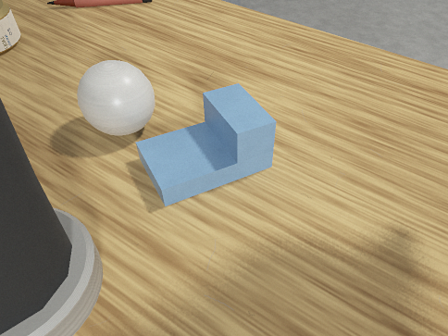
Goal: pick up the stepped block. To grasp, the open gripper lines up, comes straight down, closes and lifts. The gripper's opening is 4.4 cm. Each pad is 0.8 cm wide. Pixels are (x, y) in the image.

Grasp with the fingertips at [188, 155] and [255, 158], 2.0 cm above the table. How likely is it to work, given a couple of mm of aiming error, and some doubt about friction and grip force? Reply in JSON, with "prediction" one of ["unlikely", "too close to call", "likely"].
{"prediction": "unlikely"}
